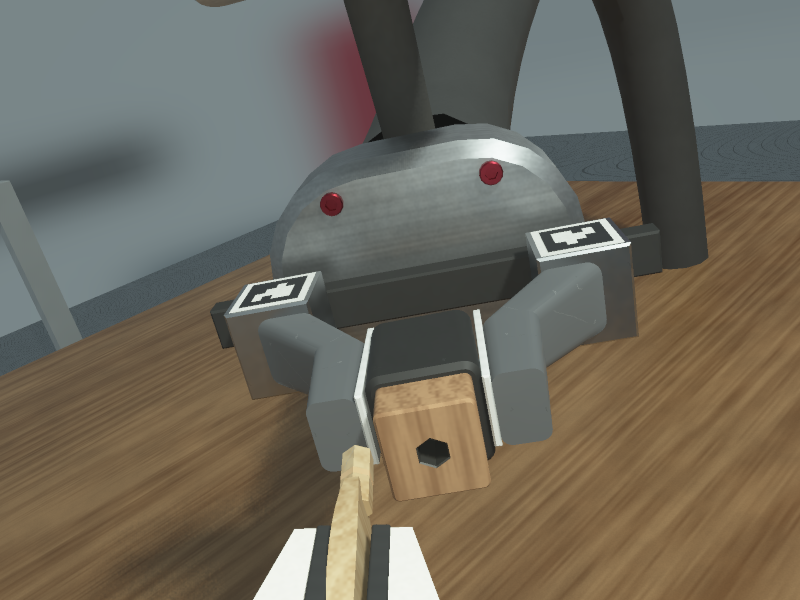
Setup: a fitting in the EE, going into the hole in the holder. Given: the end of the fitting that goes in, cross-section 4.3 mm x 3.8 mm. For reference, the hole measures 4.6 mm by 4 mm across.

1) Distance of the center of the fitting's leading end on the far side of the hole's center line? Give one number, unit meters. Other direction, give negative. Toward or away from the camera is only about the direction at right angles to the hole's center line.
0.000
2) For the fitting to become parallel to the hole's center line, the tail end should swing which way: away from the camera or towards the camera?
towards
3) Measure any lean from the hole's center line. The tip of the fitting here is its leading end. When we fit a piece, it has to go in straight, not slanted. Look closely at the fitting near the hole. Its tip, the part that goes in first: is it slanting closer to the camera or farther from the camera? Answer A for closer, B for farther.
A
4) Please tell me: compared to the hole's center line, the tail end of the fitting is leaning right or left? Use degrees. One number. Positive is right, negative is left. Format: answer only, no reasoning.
2
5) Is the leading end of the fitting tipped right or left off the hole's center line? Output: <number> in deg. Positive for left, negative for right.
2
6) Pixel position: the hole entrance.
(433, 453)
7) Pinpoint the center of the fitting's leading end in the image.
(358, 456)
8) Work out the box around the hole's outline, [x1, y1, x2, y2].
[417, 439, 448, 466]
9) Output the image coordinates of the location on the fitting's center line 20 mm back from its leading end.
(351, 585)
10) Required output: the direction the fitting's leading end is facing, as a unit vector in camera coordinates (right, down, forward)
[-0.02, -0.51, 0.86]
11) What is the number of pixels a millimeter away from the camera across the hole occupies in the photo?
6.1
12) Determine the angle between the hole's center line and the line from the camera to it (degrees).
35°
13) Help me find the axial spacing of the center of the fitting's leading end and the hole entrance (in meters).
0.002 m
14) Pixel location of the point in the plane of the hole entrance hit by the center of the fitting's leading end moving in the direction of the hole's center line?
(359, 448)
